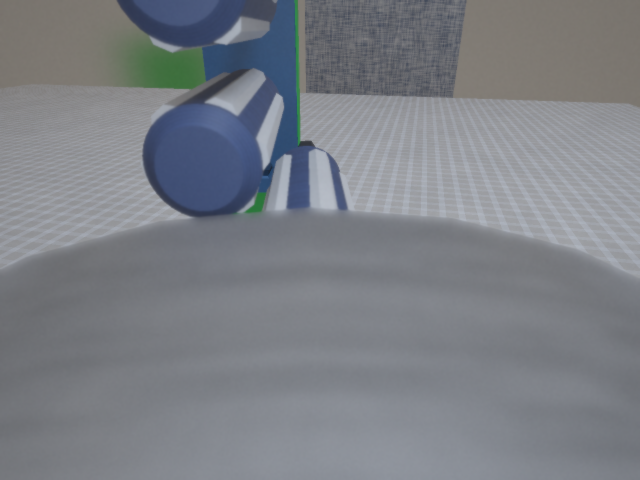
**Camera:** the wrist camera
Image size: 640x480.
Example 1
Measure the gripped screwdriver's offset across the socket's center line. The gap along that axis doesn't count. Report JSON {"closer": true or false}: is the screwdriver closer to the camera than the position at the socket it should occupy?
{"closer": true}
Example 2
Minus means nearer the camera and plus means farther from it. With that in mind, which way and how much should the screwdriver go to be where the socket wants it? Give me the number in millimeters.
+13.6 mm
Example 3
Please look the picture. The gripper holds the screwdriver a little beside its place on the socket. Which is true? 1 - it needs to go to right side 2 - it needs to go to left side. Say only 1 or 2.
2
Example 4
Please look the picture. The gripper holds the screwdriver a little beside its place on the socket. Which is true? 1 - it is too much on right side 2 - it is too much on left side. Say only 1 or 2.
1
